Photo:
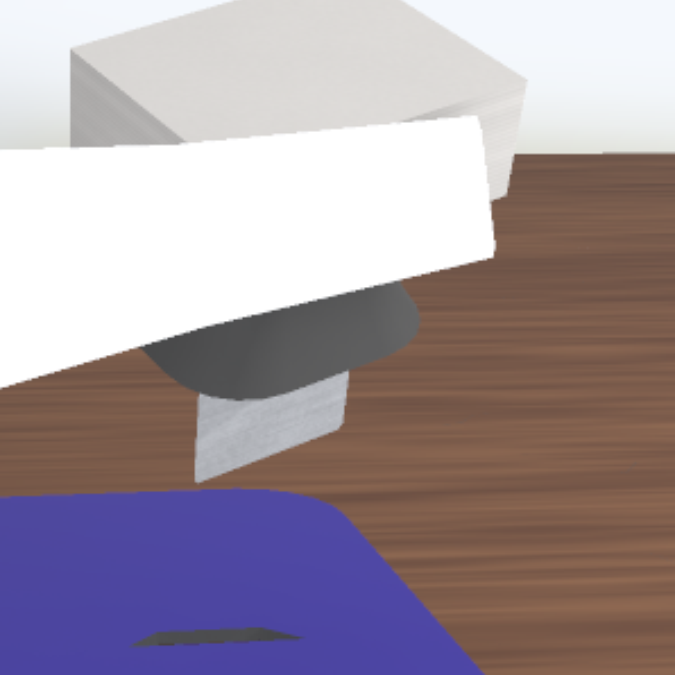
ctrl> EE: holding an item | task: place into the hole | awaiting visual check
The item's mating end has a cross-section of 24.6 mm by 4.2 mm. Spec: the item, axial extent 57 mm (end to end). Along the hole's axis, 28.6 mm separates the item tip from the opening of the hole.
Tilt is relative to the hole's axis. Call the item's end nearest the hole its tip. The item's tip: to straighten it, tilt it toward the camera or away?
Toward, by 20°.
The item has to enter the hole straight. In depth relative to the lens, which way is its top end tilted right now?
Toward the lens
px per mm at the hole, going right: 6.9
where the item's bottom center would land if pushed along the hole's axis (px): (247, 636)
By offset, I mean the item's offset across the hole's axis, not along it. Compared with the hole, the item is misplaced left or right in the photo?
Right
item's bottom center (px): (260, 448)
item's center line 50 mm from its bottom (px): (289, 116)
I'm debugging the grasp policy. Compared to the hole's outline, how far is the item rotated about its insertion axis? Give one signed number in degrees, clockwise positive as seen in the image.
-21°
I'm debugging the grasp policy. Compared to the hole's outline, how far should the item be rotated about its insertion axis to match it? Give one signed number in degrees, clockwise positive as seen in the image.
21°
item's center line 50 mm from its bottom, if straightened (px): (287, 71)
